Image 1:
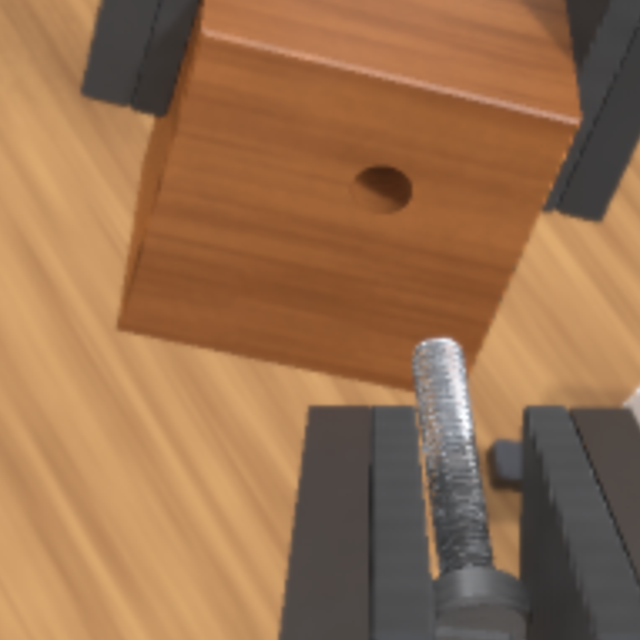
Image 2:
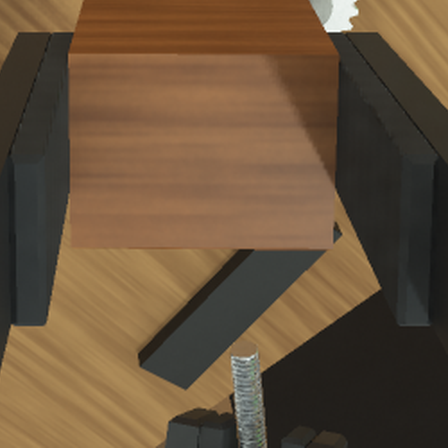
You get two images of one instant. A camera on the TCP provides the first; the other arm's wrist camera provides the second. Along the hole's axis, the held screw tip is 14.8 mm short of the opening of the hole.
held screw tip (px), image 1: (436, 354)
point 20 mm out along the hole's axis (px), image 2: (212, 391)
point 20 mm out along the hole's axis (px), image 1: (381, 417)
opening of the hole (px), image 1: (381, 190)
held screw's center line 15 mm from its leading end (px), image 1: (466, 570)
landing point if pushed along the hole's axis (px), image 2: (246, 211)
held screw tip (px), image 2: (244, 349)
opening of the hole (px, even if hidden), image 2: (214, 208)
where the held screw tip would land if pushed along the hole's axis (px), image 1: (431, 193)

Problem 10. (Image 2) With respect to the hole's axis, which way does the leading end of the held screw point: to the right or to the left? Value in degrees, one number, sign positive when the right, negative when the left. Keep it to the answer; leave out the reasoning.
-6
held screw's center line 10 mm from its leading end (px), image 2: (251, 434)
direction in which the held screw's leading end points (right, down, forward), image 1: [-0.09, -0.67, 0.73]
